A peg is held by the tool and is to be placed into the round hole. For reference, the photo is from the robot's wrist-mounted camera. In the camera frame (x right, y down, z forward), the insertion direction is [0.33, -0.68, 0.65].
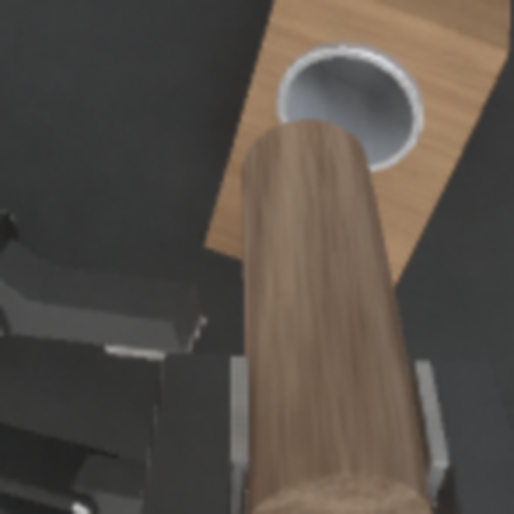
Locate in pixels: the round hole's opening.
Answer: [348, 113]

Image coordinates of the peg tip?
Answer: [305, 174]

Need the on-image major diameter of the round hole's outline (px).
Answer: 132 px

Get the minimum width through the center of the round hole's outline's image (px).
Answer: 107 px

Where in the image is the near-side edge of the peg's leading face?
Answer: [320, 120]

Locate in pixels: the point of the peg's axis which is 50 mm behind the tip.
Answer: [326, 377]

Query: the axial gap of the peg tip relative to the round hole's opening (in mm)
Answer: 10.5 mm

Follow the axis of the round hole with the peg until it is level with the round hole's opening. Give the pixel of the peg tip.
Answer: [316, 141]

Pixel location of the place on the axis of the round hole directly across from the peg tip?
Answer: [338, 146]

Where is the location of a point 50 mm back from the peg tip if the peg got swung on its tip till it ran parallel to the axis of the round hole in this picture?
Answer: [231, 382]

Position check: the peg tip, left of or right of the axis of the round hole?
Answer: Left

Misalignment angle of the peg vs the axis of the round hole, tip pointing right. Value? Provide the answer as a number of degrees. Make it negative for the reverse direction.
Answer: -14

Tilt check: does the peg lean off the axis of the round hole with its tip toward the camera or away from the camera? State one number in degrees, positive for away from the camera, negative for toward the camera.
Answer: 7

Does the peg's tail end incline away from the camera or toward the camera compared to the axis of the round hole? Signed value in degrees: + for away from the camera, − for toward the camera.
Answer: -7

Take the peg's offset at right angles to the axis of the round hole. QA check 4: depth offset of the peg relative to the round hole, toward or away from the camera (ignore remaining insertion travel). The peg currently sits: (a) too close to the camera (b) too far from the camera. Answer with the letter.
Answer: b

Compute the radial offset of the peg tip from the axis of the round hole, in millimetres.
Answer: 9.1 mm
